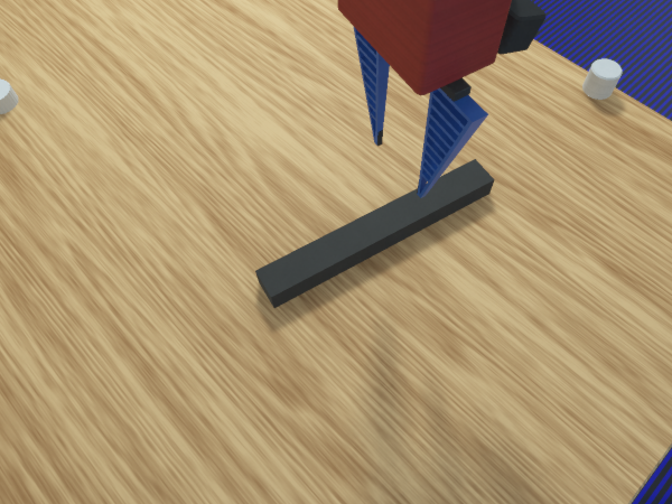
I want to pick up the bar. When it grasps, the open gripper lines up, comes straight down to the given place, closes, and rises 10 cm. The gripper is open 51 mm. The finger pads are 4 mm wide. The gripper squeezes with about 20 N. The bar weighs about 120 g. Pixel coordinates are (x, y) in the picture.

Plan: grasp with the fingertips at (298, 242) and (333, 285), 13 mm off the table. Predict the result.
It's held firmly, and lifts cleanly.
